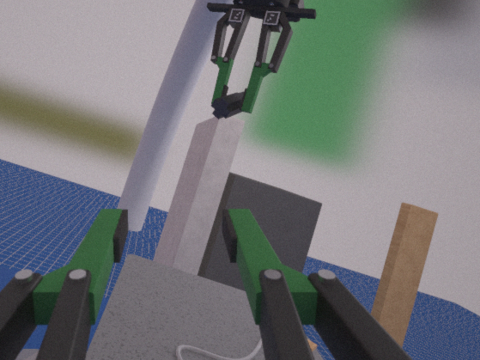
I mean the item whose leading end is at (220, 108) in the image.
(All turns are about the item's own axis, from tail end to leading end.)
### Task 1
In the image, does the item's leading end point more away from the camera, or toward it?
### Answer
toward
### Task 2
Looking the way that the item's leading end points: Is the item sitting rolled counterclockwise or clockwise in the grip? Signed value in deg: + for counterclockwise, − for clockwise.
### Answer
28
